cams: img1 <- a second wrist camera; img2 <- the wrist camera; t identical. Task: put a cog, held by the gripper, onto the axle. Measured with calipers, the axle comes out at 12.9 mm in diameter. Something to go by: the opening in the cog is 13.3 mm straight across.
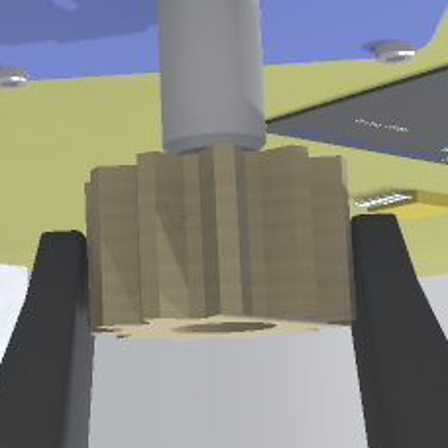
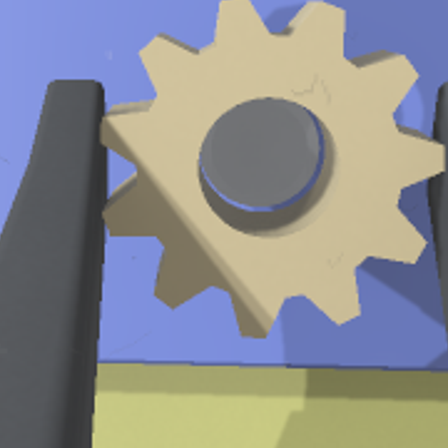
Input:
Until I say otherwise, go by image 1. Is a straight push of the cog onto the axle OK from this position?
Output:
Yes. It's lined up and straight, so slide it straight on.
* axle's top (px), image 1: (214,155)
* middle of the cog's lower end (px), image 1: (214,174)
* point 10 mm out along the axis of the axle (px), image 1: (218,234)
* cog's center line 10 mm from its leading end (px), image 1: (218,254)
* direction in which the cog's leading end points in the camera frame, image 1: [-0.03, -0.99, 0.15]
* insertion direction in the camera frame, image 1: [-0.03, -0.99, 0.15]
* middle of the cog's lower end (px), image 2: (261,149)
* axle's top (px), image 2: (259,148)
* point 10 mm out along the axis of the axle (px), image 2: (263,157)
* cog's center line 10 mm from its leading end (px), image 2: (265,158)
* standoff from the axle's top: 2.5 mm
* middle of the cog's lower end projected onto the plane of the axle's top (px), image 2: (260,147)
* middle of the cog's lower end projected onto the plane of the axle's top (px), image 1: (213,155)
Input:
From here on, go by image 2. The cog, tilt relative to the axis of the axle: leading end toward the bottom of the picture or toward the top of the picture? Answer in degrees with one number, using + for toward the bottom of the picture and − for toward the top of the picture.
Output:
0
